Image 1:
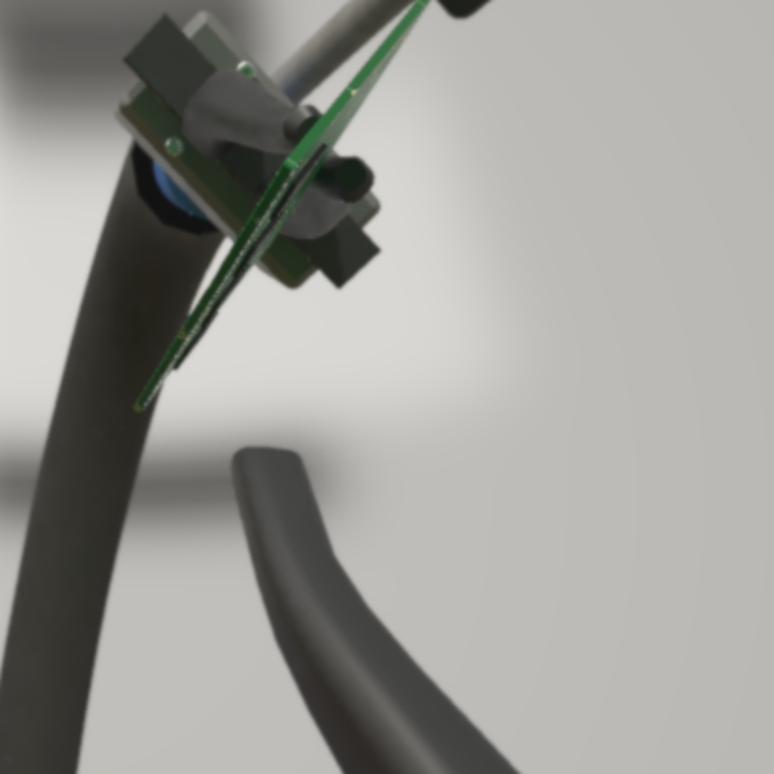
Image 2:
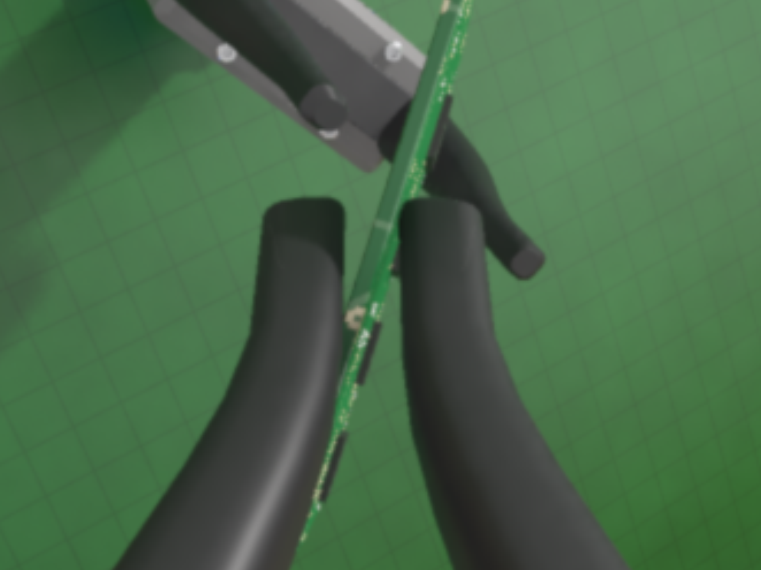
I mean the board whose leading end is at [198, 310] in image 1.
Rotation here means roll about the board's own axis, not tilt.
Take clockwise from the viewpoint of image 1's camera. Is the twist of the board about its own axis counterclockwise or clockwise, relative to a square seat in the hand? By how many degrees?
counterclockwise, 17°
